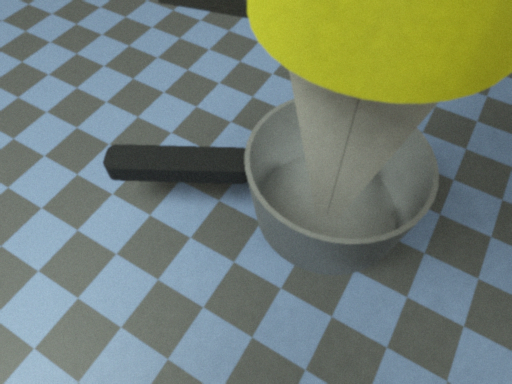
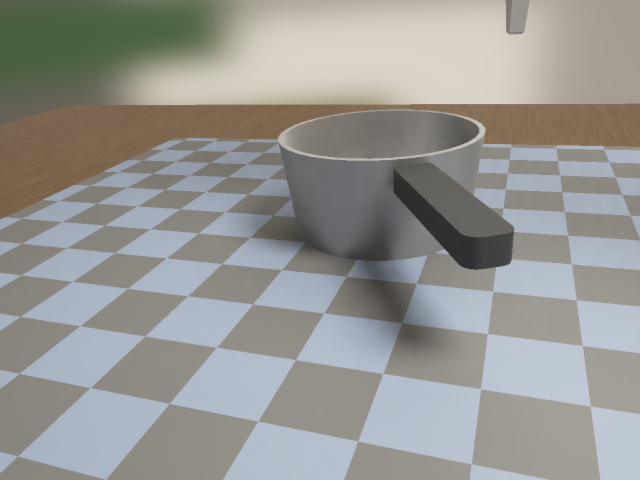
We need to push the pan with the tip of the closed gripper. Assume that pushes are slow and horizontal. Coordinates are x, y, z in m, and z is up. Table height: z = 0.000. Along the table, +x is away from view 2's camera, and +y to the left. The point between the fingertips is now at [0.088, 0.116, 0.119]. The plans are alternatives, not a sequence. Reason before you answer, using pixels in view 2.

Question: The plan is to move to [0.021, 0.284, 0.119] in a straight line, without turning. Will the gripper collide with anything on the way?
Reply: Path of the gripper's tip: [514, 33] to [211, 69]
Height above the table: 0.119 m to 0.119 m
Nothing is in the way.
Answer: No

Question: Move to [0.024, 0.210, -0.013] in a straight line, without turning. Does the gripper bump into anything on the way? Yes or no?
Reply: Path of the gripper's tip: [514, 33] to [371, 292]
Height above the table: 0.119 m to -0.013 m
After 0.102 m, a finger hits the pan at [441, 150].
Answer: Yes
